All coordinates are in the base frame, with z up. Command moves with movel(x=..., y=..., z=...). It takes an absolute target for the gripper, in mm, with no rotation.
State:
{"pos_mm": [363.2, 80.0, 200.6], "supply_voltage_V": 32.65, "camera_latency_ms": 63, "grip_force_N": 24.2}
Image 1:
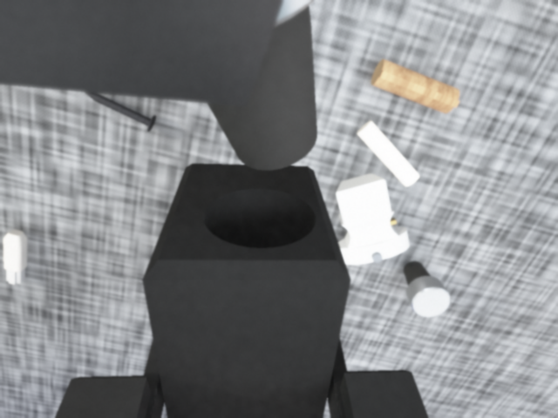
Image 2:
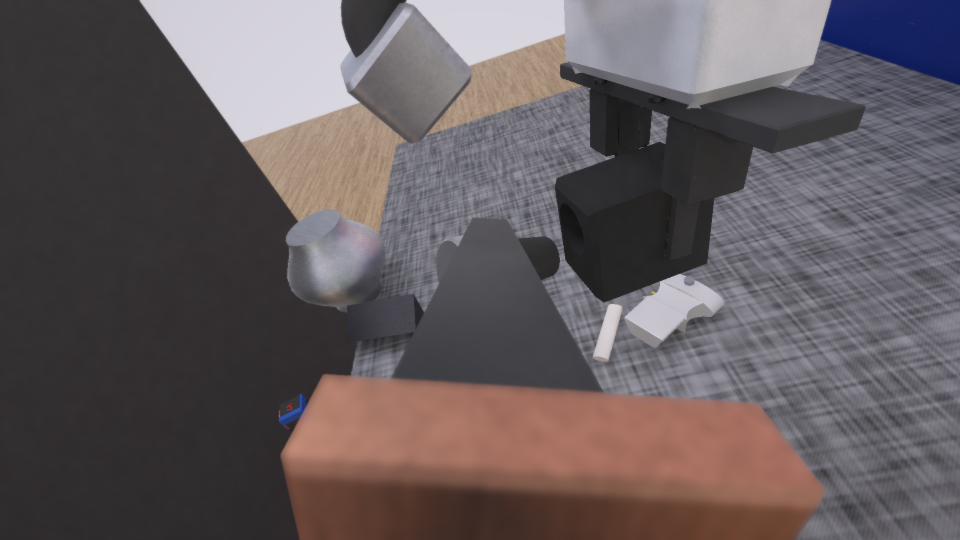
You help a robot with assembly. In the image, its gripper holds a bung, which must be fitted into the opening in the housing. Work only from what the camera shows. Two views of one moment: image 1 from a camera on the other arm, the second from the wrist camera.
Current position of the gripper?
[363.2, 80.0, 200.6]
